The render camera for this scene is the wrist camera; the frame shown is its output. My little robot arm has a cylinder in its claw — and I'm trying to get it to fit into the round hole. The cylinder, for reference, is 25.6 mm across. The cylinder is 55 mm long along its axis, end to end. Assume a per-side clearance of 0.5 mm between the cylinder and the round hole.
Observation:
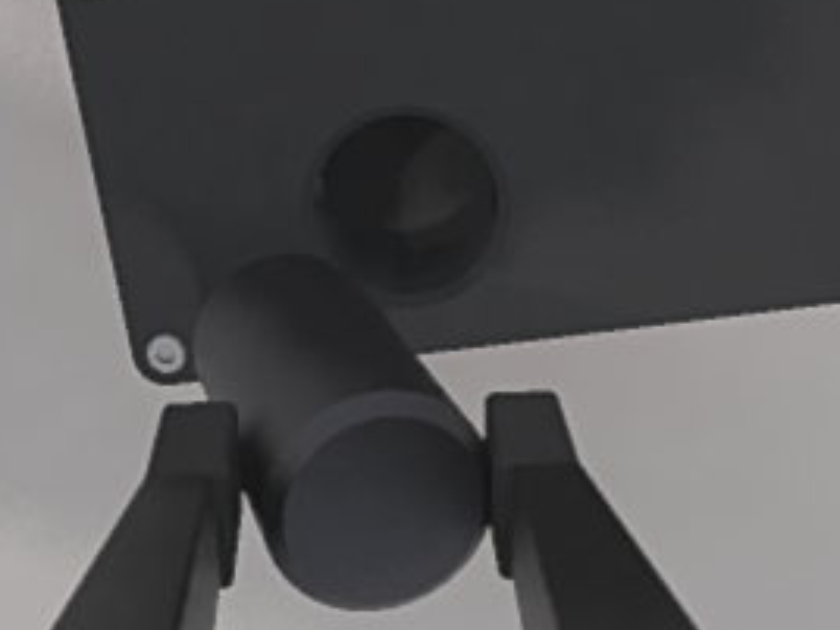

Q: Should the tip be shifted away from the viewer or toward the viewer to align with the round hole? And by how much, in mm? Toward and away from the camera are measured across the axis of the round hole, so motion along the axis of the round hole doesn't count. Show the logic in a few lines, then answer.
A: Tip at (283, 338), round hole at (405, 209)
Gap along the axis ≈ 12.7 mm
Pushed straight in, it lands at (292, 309)
Its miss has a component of 121.5 px away from the viewer
Scale that way ≈ 6.65 px/mm
Offset = 121.5 / 6.65 = 18.3 mm
Answer: Toward, 18.3 mm
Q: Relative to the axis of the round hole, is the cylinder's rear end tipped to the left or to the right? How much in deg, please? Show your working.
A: Tip at (283, 338)
50 mm back along its center line: (373, 491)
If it were straight, that would be at (236, 496)
The difference has a component of 133.1 px to the right
At about 9.38 px/mm, that's 133.1 / 9.38 = 14.2 mm
Its rear end leans asin(14.2 / 50) = 16° that way, so its tip points to the left
Answer: Right, 16°
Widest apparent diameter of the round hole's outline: 186 px
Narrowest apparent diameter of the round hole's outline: 180 px
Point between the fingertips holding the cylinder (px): (361, 451)
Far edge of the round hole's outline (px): (386, 296)
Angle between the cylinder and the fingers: 13°
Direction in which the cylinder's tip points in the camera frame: [-0.24, -0.34, 0.91]
